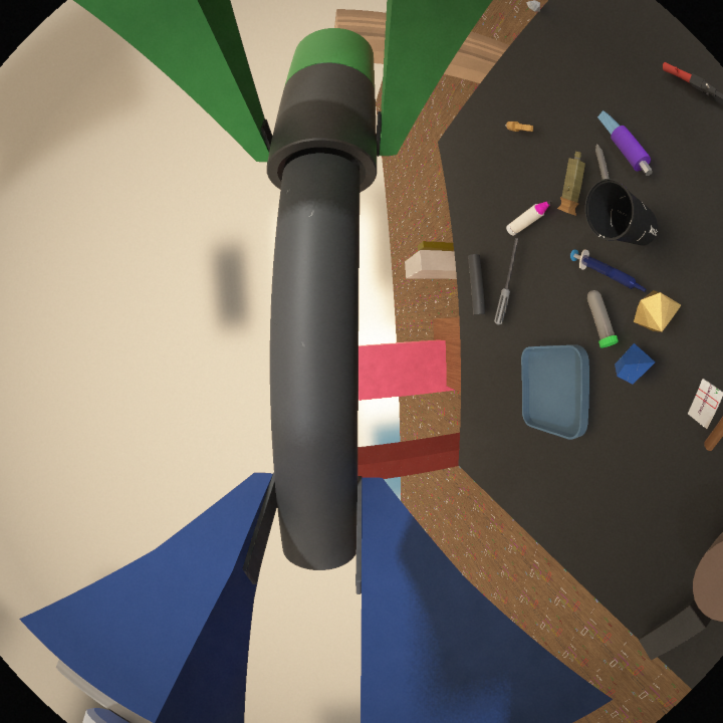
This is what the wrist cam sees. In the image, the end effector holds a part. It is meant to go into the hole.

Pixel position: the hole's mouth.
(321, 174)
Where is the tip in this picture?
(321, 176)
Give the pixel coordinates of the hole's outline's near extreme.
(323, 151)
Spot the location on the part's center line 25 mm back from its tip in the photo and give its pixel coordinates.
(316, 258)
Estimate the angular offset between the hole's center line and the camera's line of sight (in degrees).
54 deg
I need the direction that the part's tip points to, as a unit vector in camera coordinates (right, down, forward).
[0.01, -1.00, -0.02]
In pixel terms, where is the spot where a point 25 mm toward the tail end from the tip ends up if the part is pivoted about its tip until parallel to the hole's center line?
(316, 258)
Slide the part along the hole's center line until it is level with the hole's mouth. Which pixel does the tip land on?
(321, 171)
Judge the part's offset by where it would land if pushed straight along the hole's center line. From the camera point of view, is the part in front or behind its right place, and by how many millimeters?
In front, 2 mm
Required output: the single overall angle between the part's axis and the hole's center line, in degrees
0 deg
